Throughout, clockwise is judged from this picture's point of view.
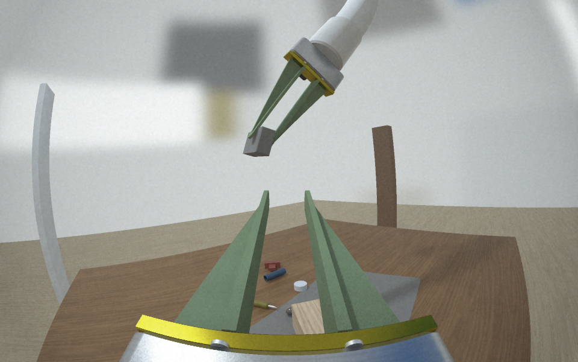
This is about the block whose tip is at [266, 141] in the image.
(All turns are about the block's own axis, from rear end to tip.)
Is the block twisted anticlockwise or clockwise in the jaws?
Anticlockwise

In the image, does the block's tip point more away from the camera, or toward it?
Toward

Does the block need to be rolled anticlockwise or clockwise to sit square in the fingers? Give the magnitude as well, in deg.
19.8° clockwise
